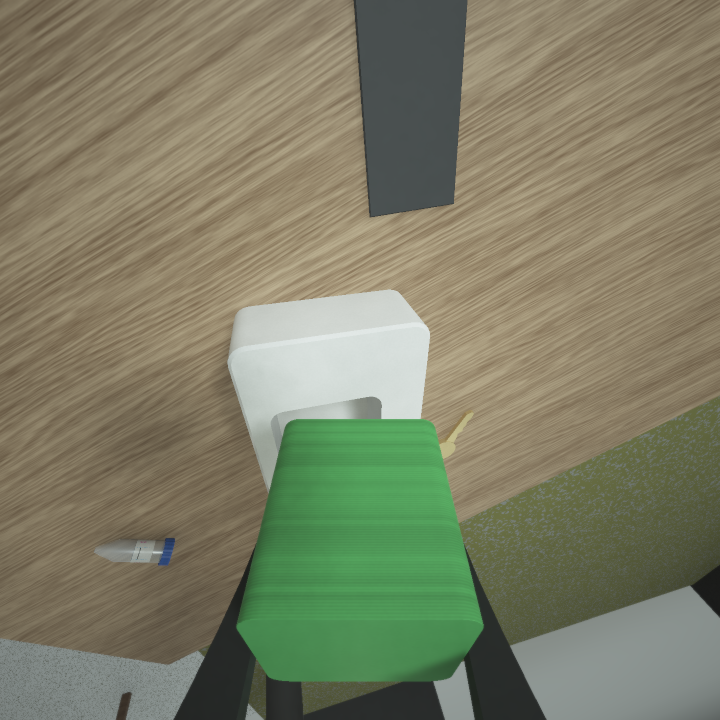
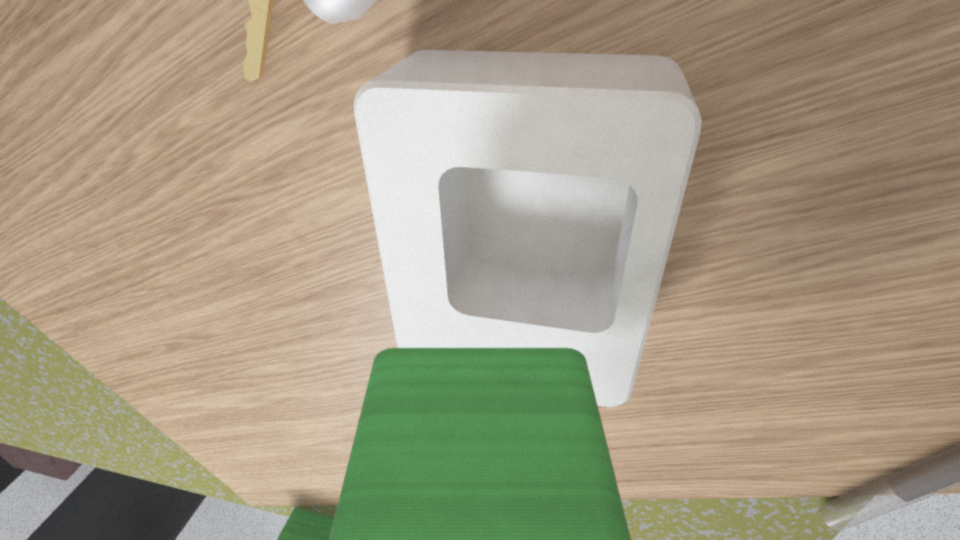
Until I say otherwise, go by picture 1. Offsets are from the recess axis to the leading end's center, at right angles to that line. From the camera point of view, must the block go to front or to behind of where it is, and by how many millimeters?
To behind, 26.7 mm

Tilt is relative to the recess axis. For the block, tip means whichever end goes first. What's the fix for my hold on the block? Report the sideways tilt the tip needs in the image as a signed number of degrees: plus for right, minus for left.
-13°

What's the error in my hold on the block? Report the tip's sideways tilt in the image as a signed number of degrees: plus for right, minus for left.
13°

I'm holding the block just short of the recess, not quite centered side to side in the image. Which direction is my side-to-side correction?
Leftward.

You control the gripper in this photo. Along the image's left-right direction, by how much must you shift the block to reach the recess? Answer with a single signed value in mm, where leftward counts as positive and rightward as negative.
+9.9 mm
